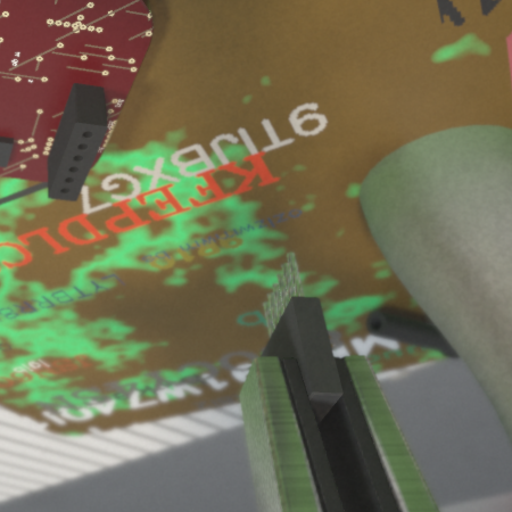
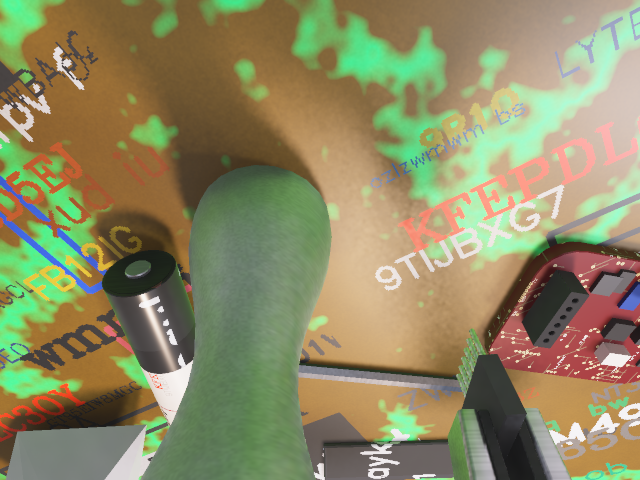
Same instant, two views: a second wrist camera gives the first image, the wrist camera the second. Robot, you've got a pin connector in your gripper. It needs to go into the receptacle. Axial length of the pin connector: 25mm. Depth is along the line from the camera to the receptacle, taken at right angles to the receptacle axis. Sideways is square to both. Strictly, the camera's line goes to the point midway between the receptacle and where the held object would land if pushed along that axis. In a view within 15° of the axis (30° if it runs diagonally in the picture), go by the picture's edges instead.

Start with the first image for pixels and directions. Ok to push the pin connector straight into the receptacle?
No. Swing the pin connector's rear end 4 deg to the right, pivoting on its leading end. Twist it 12 deg clockwise, as seen from its rear end. Shift the pin connector 34 mm to the left and 18 mm toward the viewer. Then guide it straight in.
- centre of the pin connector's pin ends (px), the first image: (278, 280)
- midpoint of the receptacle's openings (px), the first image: (76, 164)
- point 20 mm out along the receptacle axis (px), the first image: (80, 255)
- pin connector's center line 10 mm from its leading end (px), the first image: (288, 331)
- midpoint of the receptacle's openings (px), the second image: (560, 321)
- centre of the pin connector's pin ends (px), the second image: (464, 353)
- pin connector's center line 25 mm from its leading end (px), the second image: (503, 444)
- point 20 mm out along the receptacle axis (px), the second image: (592, 374)
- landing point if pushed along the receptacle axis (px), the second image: (446, 300)
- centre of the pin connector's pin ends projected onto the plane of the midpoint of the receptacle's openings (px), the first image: (253, 191)
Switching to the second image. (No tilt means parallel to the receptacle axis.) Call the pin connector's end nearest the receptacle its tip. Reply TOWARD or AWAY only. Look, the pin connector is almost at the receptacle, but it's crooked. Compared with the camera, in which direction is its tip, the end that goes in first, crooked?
TOWARD
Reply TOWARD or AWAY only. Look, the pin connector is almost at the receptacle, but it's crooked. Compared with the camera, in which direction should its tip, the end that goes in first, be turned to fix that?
AWAY
